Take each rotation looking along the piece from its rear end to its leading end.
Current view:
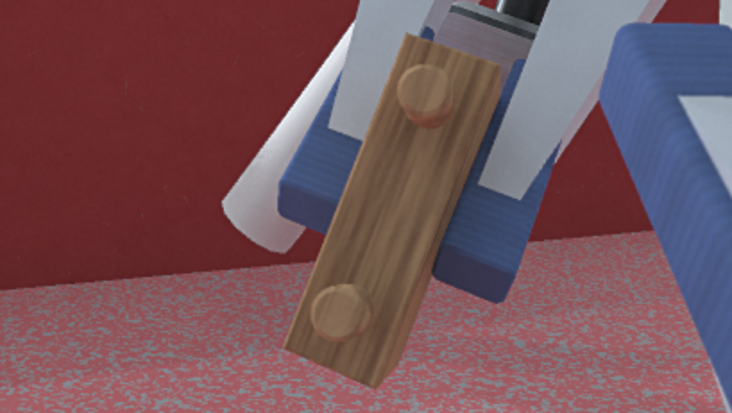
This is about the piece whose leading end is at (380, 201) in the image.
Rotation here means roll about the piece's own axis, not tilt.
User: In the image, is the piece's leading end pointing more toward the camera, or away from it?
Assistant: toward
